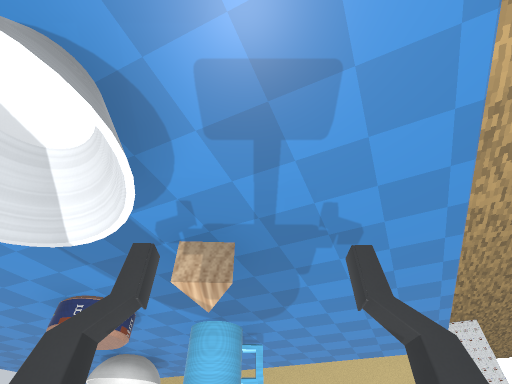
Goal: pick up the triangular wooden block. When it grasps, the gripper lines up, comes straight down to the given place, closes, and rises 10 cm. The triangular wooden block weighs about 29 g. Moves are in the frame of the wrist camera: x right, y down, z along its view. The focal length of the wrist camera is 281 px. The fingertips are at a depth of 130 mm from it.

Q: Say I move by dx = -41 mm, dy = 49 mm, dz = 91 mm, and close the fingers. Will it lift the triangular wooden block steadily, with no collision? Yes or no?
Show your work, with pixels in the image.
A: Open fingertips: (146, 287) and (258, 288)
Their height above the table: 31 mm
Way in: clear.
The fingers overlap it by 3 mm from their tips.
Width at the pads: 35 mm
Once gripped, the pads press on it about 20° from head-on.
Weight: about 29 g
Center of mass: (206, 273), 3 mm horizontally from the middle of where it's gripped
The pads can hold that.
Answer: Yes

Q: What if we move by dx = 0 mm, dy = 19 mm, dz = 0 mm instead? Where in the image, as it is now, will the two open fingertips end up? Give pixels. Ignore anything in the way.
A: (156, 290) and (347, 292)

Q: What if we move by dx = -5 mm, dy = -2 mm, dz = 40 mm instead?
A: (172, 233) and (318, 234)
